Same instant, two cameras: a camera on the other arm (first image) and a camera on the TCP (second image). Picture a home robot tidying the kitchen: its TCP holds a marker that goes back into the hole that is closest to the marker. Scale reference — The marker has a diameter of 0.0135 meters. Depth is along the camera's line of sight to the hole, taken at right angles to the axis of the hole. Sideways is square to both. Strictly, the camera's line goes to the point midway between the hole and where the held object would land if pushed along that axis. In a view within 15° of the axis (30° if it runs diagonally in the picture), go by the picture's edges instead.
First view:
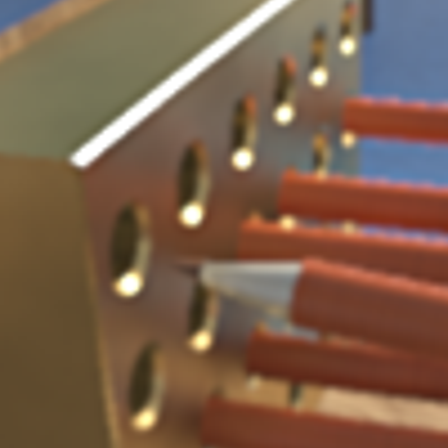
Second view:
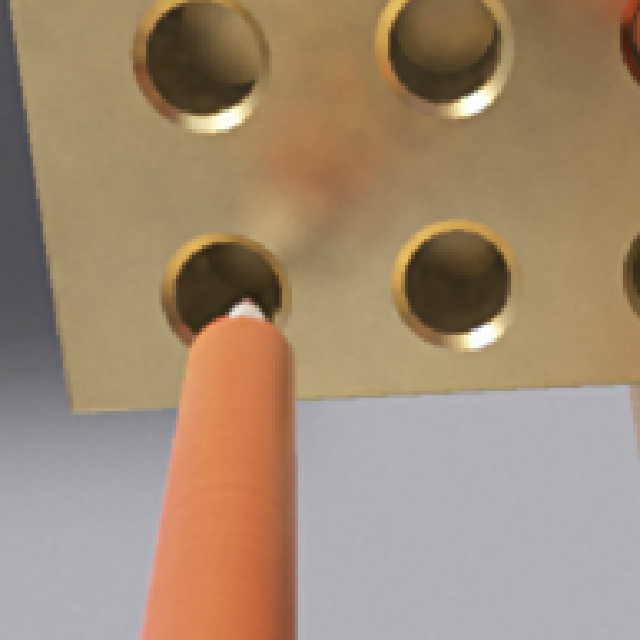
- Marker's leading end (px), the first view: [174, 266]
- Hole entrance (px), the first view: [130, 245]
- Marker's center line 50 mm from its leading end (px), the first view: [414, 319]
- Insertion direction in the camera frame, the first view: [-0.98, -0.10, 0.19]
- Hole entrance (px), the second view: [226, 298]
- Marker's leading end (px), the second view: [247, 303]
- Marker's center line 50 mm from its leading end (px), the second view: [237, 434]
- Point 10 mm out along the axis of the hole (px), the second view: [217, 316]
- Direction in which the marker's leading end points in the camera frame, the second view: [-0.09, -0.41, 0.91]
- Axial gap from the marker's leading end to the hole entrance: 8.7 mm
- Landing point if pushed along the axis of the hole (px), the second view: [254, 287]
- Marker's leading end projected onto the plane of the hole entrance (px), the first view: [135, 261]

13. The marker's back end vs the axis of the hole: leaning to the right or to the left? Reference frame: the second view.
Right

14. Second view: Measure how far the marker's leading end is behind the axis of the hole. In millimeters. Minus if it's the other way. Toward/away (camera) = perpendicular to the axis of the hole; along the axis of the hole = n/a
-3.1

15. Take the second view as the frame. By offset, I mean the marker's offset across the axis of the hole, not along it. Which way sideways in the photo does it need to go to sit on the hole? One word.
left
